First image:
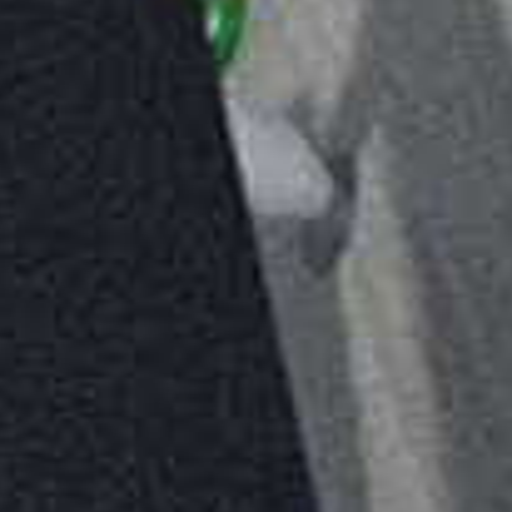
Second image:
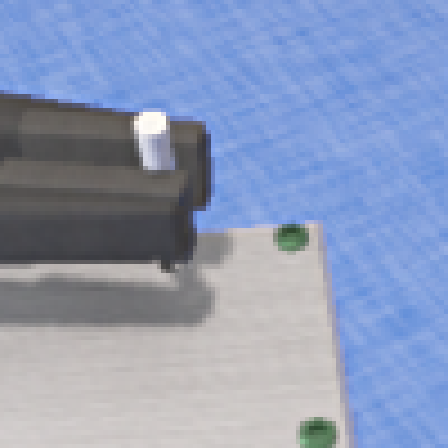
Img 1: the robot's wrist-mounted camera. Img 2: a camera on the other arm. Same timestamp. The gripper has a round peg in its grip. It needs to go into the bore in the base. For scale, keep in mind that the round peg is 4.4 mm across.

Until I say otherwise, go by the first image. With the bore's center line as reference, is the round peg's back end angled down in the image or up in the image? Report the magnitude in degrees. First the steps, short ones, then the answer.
Leading end at [317, 194]
10 mm back along its center line: [132, 96]
If it were straight, that would be at [105, 133]
The difference has a component of 42.5 px up in the image
At about 23.81 px/mm, that's 42.5 / 23.81 = 1.8 mm
Its back end leans asin(1.8 / 10) = 10° that way, so its leading end points down in the image
=> Up, 10 degrees
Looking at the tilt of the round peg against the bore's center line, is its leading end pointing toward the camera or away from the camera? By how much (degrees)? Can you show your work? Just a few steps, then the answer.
If it were straight, the round peg would be seen about 67° from end-on
It's seen about 59° from end-on
Its back end leans 67 - 59 = 8° toward the camera, so its leading end points away from the camera
=> Away, 8 degrees
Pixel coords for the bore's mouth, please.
[329, 214]
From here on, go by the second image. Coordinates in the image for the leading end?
[180, 261]
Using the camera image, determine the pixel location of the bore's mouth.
[174, 263]
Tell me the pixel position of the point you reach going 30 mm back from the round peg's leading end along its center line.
[155, 147]
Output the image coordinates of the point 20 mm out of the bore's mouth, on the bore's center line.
[163, 167]
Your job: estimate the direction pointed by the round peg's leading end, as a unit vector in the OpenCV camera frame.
[0.07, 0.53, 0.85]
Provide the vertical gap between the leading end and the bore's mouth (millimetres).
0.4 mm
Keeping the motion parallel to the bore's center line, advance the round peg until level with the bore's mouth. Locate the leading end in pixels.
[180, 263]
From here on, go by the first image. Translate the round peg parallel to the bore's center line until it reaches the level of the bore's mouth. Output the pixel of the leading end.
[325, 197]
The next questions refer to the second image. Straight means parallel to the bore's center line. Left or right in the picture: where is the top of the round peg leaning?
Left
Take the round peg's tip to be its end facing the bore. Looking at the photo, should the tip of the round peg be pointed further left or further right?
It should be pointed further left.
